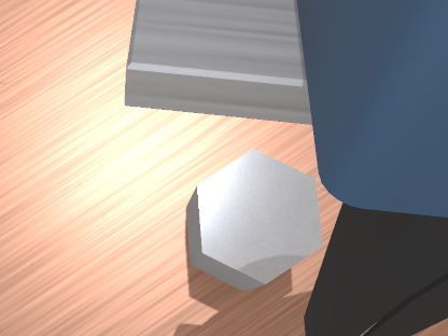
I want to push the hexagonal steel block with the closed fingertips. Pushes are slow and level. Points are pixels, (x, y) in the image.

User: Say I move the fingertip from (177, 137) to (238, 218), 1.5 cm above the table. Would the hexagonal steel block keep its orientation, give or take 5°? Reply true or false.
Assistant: true
